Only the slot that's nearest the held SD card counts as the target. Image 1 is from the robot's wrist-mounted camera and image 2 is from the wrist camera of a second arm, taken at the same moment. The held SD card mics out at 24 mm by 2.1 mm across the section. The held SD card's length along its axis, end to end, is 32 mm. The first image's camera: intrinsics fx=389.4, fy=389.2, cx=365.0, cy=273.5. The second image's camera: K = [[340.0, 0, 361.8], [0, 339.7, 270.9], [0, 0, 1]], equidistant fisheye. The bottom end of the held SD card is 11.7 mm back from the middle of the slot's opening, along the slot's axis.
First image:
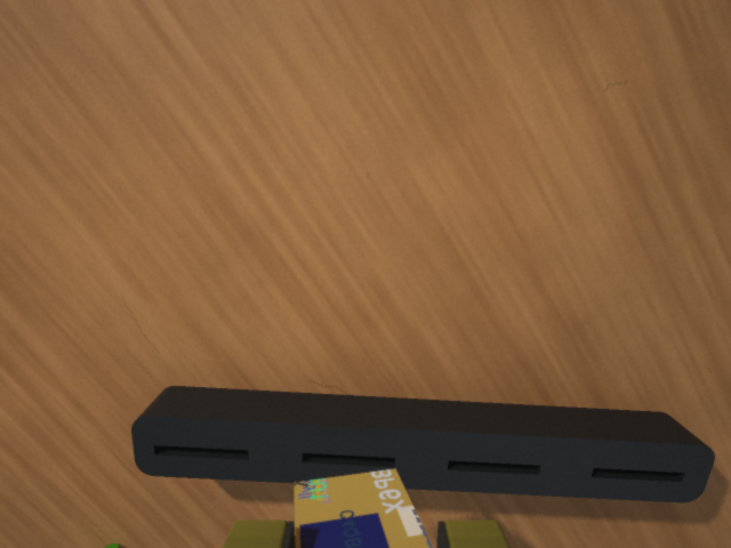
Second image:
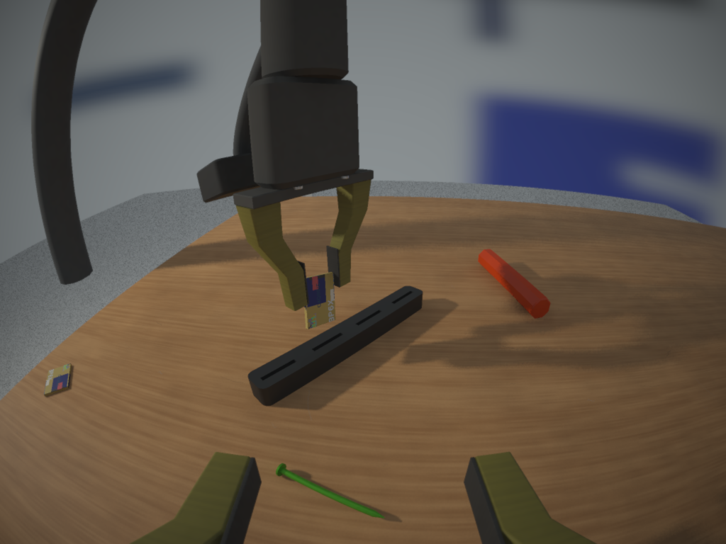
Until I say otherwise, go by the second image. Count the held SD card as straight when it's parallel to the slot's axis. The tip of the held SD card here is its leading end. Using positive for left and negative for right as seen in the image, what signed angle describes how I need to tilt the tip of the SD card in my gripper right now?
-2°
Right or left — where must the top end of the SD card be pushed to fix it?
It must be pushed to the left.
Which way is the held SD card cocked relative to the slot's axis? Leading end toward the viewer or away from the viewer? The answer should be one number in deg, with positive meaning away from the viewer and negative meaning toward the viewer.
-15
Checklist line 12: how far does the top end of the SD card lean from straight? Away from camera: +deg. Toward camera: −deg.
15°
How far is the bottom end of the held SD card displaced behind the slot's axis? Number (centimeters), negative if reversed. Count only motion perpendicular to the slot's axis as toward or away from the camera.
0.35
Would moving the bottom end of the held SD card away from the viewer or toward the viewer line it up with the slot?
Toward
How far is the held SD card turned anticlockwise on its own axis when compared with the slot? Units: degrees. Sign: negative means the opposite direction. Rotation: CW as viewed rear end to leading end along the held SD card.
3
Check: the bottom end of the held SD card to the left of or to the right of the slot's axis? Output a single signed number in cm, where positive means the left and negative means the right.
0.32
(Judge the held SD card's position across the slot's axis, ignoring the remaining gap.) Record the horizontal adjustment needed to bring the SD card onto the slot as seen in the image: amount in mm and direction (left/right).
3.2 mm right
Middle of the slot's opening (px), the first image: (348,460)
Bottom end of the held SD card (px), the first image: (346,479)
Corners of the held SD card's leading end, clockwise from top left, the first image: (293,481), (395,468), (395,476), (294,490)
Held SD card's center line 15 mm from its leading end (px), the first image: (357,524)
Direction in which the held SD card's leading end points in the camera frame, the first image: [-0.20, -0.09, 0.98]
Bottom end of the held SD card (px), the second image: (321,324)
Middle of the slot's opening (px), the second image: (327,341)
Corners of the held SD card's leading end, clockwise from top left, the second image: (305,328), (333,319), (335,319), (308,329)
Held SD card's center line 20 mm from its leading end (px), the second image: (319,293)
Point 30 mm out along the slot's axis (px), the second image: (324,301)
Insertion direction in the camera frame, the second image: [0.03, 0.90, 0.43]
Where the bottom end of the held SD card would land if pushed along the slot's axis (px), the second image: (322,338)
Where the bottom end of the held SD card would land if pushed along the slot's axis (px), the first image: (348,445)
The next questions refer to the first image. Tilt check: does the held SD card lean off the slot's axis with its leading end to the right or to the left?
Left
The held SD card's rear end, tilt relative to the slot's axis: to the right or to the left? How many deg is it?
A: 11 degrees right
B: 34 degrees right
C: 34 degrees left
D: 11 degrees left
A
